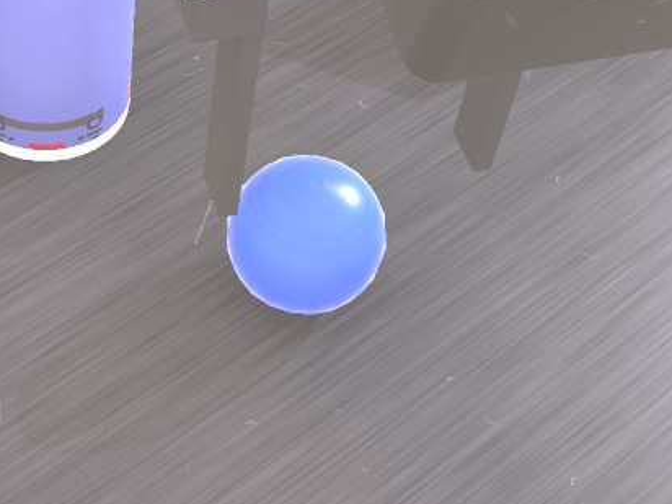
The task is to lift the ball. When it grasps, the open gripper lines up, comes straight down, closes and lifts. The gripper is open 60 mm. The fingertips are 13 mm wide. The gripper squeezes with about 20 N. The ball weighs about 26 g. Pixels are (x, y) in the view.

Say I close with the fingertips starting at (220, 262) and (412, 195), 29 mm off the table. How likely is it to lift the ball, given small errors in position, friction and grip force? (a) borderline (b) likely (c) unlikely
a
